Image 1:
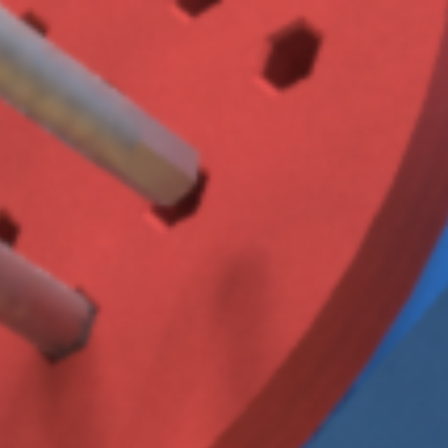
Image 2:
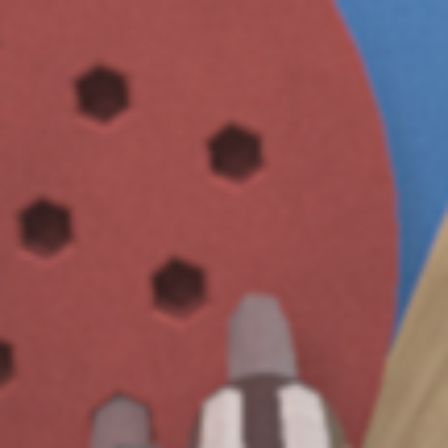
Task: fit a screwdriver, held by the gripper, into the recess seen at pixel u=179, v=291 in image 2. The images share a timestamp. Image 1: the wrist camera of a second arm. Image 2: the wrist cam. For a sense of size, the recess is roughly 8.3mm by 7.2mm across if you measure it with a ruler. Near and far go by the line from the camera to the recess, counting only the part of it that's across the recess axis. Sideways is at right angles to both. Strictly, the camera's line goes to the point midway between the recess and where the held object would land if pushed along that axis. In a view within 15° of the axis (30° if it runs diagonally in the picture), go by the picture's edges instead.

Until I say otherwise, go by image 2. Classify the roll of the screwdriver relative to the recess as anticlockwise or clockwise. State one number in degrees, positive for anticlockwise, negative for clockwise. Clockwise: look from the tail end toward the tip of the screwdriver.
+20
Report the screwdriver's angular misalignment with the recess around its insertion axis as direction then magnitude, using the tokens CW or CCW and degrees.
CCW 20
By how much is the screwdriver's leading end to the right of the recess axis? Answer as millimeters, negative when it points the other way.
+10.2
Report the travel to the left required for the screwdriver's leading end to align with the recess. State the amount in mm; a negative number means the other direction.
+10.2
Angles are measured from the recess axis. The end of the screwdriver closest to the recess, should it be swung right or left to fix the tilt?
It should be swung left.
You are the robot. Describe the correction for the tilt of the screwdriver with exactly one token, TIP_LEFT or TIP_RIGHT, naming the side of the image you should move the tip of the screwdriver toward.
TIP_LEFT
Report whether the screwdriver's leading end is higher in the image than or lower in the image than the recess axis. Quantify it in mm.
lower, 2.0 mm
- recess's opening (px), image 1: (175, 193)
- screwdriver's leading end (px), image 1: (176, 178)
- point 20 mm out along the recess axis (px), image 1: (61, 113)
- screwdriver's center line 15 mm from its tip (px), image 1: (85, 113)
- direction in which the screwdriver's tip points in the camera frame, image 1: [0.74, 0.40, 0.54]
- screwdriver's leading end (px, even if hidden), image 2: (258, 321)
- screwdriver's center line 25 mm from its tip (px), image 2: (260, 361)
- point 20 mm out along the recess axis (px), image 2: (180, 321)
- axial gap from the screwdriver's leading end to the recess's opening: 10.1 mm
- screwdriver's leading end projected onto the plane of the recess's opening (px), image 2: (254, 306)
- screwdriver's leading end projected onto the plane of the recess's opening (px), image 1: (232, 218)
